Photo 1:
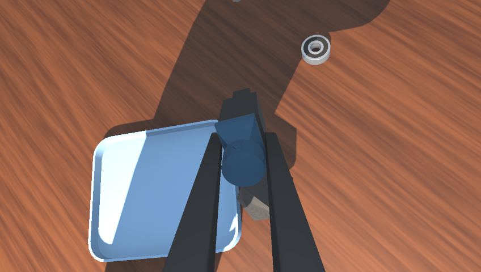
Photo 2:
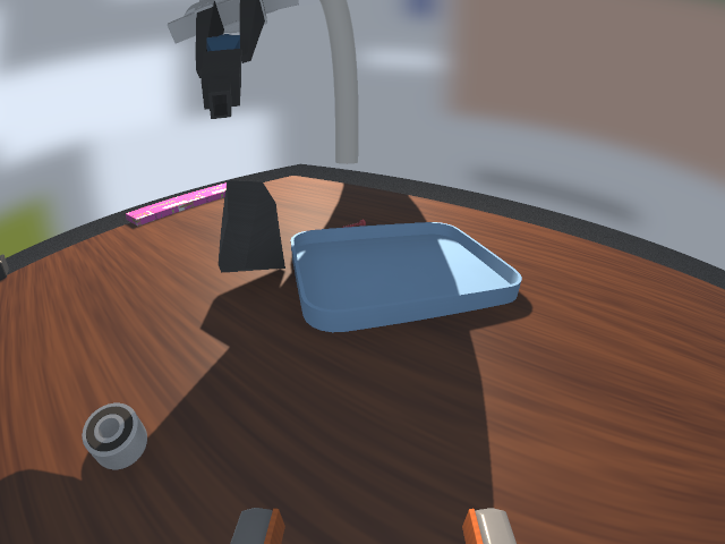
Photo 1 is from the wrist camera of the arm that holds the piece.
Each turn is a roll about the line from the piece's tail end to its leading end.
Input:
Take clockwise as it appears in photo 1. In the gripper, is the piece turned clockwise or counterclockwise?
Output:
Counterclockwise
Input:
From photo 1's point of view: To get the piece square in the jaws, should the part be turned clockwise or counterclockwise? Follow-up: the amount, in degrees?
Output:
Clockwise, 16 deg
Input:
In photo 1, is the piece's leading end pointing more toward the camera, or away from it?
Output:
Away
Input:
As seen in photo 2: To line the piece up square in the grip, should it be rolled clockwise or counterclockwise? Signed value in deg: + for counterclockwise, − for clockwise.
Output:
16
